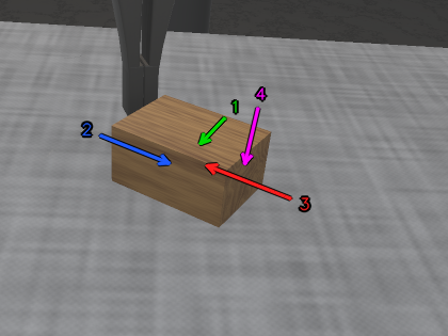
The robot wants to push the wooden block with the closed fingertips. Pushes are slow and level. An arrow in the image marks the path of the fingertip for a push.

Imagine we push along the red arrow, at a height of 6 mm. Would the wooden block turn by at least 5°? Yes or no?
Yes
